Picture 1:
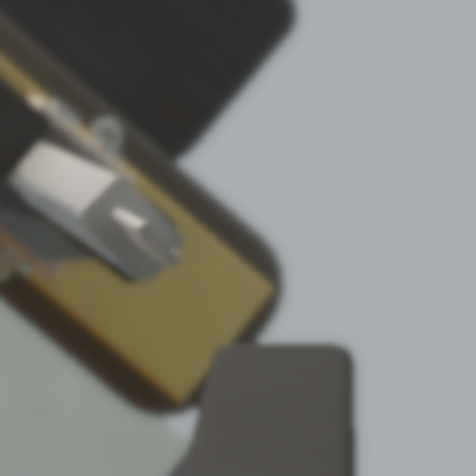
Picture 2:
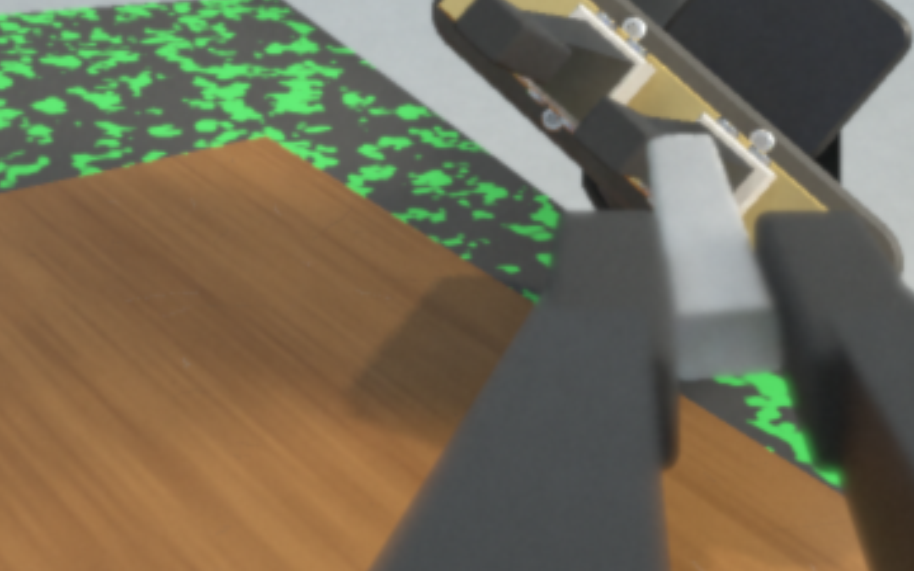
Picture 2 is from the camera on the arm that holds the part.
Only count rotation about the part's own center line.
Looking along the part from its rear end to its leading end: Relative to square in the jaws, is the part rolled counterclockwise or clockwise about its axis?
Counterclockwise
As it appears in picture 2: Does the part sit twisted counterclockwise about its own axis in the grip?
Yes
